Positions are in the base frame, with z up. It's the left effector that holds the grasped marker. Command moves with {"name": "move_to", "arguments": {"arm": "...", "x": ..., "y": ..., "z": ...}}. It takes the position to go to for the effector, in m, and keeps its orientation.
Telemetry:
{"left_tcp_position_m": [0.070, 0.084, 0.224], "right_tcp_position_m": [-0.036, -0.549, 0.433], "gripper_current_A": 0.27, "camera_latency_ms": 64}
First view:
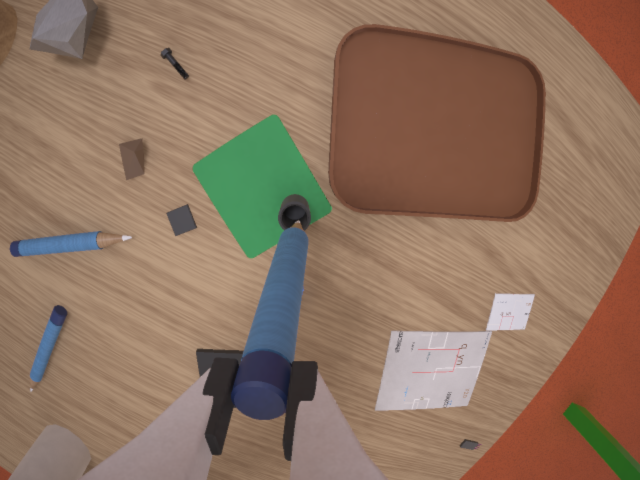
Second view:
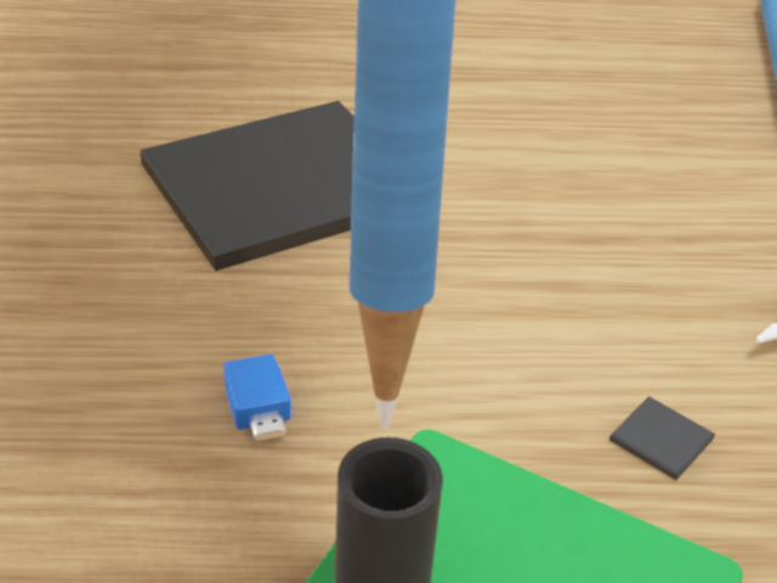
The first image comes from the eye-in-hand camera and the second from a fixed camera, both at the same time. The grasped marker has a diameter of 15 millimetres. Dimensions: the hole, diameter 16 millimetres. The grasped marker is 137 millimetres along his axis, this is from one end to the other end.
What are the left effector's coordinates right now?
[0.070, 0.084, 0.224]
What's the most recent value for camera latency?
64 ms
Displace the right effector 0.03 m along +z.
{"name": "move_to", "arguments": {"arm": "right", "x": -0.036, "y": -0.549, "z": 0.463}}
